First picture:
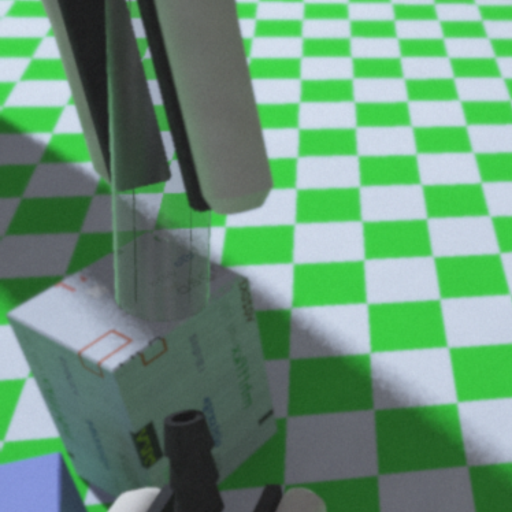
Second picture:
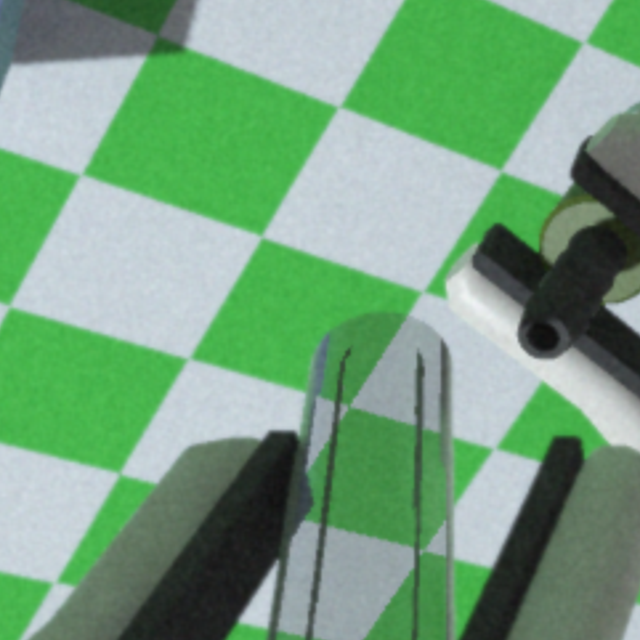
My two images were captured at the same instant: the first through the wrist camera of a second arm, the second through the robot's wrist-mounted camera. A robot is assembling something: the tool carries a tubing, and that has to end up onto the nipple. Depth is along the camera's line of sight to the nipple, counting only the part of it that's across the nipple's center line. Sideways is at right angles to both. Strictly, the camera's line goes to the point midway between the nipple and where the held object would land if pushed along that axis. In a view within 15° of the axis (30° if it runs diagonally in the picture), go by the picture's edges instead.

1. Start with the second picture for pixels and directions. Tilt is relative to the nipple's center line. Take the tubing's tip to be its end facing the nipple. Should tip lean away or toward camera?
toward
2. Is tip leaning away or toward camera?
away
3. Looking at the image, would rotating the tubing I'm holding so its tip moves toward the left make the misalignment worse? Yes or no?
Yes
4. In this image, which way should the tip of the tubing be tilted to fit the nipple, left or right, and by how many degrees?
Right, 16 degrees
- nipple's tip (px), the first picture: (184, 417)
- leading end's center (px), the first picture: (163, 299)
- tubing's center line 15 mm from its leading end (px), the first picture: (163, 187)
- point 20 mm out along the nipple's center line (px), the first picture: (156, 251)
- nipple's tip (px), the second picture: (543, 337)
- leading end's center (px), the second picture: (382, 370)
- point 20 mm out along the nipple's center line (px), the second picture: (460, 464)
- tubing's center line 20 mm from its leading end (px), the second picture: (371, 509)
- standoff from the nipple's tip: 12.0 mm
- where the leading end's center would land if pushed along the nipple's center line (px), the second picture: (438, 300)
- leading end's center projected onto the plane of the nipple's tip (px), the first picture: (178, 390)
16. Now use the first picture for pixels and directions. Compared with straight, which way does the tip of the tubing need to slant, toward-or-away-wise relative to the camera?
Toward the camera
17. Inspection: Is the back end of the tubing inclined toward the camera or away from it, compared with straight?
The back end is inclined 18° toward the camera.
